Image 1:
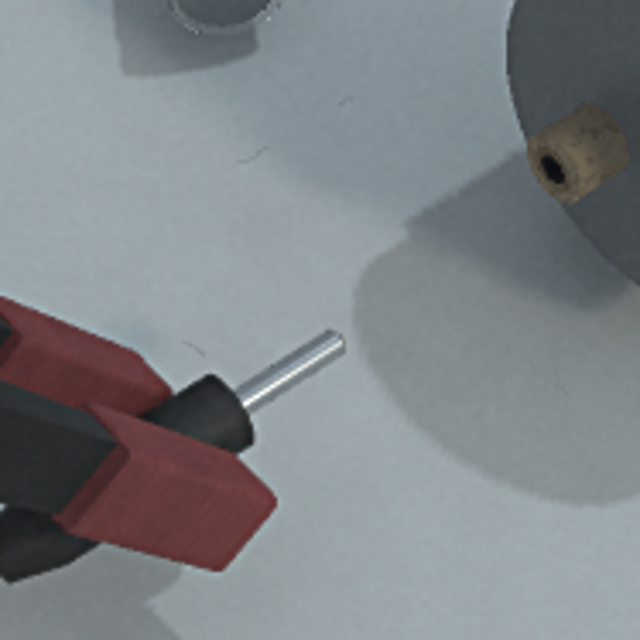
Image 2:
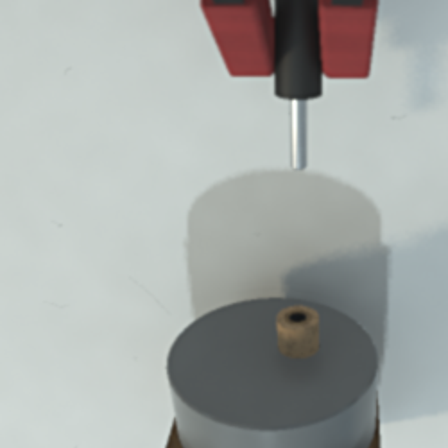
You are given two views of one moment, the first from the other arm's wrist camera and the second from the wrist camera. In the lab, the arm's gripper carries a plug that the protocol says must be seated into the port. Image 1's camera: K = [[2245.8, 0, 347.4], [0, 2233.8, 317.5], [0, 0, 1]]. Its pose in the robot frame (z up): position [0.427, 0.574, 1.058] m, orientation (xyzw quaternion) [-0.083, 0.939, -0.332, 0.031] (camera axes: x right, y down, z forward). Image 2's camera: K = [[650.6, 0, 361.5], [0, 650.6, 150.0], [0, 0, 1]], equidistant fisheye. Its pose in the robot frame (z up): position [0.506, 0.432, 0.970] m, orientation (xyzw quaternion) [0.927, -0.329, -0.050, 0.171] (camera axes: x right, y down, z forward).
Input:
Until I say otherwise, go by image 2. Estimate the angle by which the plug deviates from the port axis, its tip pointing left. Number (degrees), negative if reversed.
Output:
0
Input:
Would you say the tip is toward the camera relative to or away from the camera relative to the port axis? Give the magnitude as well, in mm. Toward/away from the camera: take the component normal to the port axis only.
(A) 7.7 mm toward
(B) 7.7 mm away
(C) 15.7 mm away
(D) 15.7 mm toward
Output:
B
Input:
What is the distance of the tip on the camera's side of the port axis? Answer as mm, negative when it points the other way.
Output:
-7.7
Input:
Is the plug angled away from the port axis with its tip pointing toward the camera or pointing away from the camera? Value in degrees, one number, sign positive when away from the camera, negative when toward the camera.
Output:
0
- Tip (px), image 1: (339, 340)
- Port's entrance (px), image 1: (552, 169)
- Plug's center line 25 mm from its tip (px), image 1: (184, 438)
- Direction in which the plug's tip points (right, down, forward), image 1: [0.77, -0.49, 0.40]
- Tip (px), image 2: (298, 168)
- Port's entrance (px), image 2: (297, 317)
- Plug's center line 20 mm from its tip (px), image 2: (298, 85)
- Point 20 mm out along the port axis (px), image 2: (295, 247)
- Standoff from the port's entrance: 36.8 mm
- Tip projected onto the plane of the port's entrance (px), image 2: (301, 300)
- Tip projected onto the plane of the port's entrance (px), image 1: (546, 206)
